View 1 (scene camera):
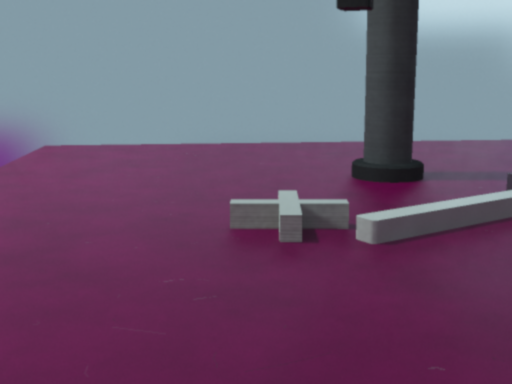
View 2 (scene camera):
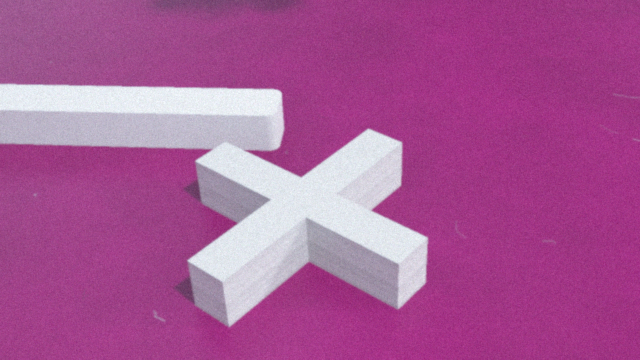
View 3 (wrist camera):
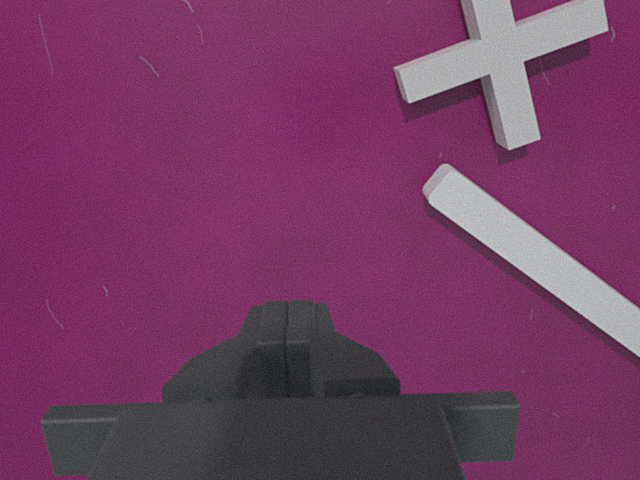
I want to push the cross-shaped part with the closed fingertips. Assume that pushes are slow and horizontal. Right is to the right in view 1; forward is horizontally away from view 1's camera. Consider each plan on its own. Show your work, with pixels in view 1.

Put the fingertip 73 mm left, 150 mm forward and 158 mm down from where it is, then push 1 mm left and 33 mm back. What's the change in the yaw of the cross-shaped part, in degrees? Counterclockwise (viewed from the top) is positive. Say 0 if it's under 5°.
Center of mass: (288, 213)
Path: (242, 209) to (240, 217)
Looking along the push, its line passes 41 mm right of the center of mass.
Pushing on the right turns it counterclockwise.
Answer: 28

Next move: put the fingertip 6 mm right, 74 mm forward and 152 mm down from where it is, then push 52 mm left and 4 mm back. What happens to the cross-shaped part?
Center of mass: (288, 213)
Path: (341, 221) to (275, 223)
Looking along the push, its line passes 50 mm left of the center of mass.
Pushing on the left turns it clockwise.
Answer: It slides, and turns clockwise by about 25° (seen from above).
